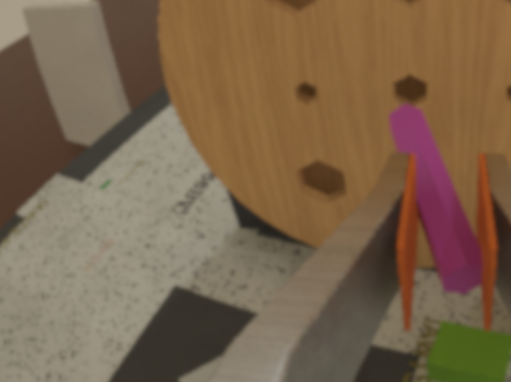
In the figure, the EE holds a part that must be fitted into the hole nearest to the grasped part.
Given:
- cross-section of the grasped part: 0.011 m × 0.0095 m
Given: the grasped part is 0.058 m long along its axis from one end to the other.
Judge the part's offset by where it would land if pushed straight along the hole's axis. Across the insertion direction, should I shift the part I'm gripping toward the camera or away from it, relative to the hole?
I should shift it away from the camera.

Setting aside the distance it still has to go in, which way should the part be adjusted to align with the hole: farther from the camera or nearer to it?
Farther

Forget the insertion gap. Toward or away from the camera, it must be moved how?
Away from the camera

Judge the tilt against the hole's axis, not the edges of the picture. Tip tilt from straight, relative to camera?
2.2° toward the camera.

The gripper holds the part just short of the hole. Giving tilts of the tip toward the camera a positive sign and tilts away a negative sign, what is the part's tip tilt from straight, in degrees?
+2.2°

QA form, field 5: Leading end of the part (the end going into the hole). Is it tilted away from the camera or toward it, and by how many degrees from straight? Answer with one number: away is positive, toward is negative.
-2.2°

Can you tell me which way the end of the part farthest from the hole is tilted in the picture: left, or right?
Right

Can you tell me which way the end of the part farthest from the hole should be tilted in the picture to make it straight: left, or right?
Left

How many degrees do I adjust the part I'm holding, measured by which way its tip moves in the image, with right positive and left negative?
16.7°
